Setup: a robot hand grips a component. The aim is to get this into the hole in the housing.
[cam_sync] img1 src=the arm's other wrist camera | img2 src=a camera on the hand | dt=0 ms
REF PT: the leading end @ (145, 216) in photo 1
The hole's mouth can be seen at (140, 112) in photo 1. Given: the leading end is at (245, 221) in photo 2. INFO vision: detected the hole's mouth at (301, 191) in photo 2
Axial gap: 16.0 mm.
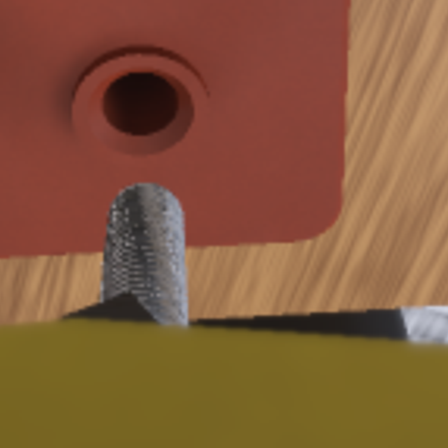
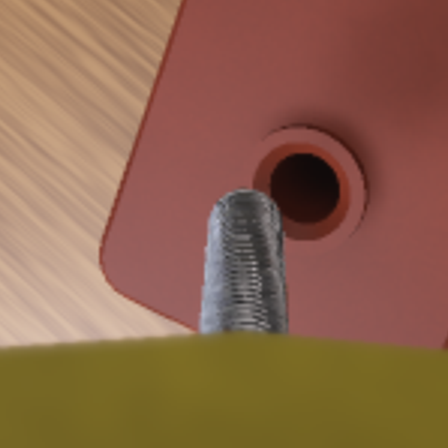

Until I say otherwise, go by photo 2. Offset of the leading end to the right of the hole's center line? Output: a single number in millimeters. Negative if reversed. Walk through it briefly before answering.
Leading end at (245, 221), hole at (301, 191)
Gap along the axis ≈ 16.0 mm
Pushed straight in, it lands at (287, 185)
Its miss has a component of 14.1 px left
Scale that way ≈ 8.1 px/mm
Offset = 14.1 / 8.1 = 1.7 mm
Answer: -1.7
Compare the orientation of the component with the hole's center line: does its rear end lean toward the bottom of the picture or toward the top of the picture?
Down
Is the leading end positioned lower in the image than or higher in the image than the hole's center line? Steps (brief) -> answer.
Leading end at (245, 221), hole at (301, 191)
Gap along the axis ≈ 16.0 mm
Pushed straight in, it lands at (287, 185)
Its miss has a component of 5.0 px toward the top of the picture
Scale that way ≈ 8.16 px/mm
Offset = 5.0 / 8.16 = 0.6 mm
Answer: Higher
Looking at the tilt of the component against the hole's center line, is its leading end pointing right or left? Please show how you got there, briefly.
Leading end at (245, 221)
20 mm back along its center line: (244, 299)
If it were straight, that would be at (180, 278)
The difference has a component of 61.1 px right
At about 10.16 px/mm, that's 61.1 / 10.16 = 6.0 mm
Its rear end leans asin(6.0 / 20) = 17° that way, so its leading end points left
Answer: Left
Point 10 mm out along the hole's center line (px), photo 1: (143, 167)
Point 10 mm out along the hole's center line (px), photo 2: (277, 213)
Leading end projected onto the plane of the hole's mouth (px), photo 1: (141, 125)
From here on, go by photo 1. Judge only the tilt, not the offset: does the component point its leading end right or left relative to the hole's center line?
Right
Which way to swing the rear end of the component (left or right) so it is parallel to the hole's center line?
Right
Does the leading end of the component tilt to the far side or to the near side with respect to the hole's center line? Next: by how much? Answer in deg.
Far side, 18°
